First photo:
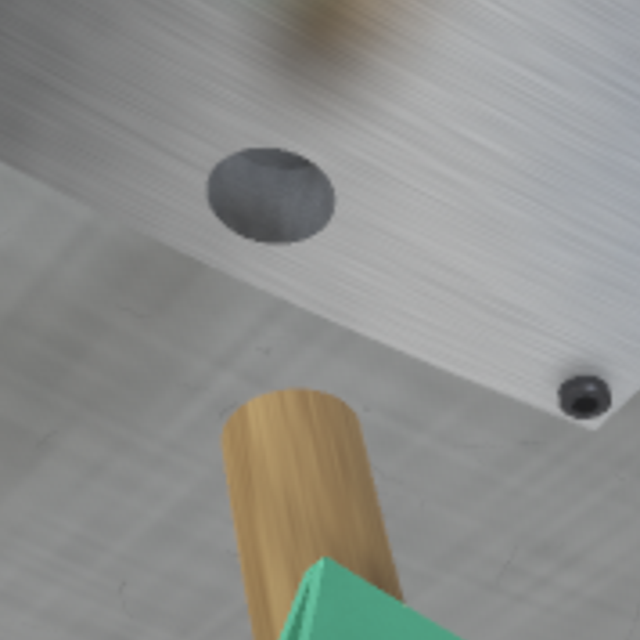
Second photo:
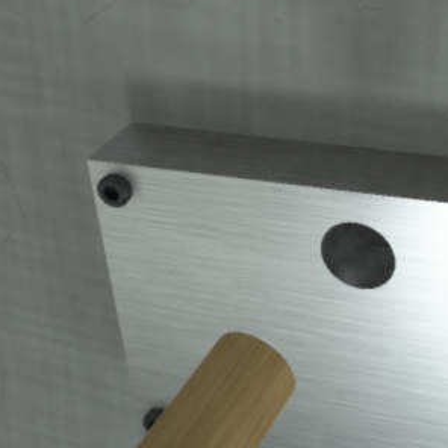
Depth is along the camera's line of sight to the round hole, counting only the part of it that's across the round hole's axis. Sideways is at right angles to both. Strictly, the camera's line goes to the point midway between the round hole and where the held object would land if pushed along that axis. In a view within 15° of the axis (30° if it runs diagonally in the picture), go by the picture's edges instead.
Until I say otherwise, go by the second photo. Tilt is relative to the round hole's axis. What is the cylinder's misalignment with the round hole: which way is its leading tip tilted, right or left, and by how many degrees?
Right, 3.3 degrees

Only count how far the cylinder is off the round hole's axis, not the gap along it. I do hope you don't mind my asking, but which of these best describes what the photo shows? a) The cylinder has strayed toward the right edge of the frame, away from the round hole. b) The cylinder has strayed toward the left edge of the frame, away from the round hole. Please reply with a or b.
b

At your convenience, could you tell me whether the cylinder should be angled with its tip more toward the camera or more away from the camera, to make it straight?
Away

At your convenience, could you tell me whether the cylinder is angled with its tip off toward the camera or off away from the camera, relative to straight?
Toward

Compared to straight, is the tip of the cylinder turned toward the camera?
Yes
